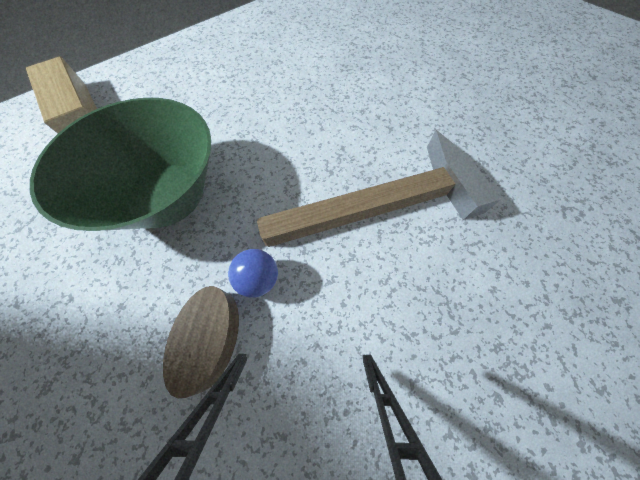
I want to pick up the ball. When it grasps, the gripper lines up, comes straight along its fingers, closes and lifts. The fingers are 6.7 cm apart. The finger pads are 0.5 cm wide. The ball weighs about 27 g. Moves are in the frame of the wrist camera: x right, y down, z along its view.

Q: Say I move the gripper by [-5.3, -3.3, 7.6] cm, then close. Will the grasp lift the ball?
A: Yes

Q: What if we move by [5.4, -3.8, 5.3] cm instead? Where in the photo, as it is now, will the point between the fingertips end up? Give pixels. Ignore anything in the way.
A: [376, 276]

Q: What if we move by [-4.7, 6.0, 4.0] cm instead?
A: [244, 411]
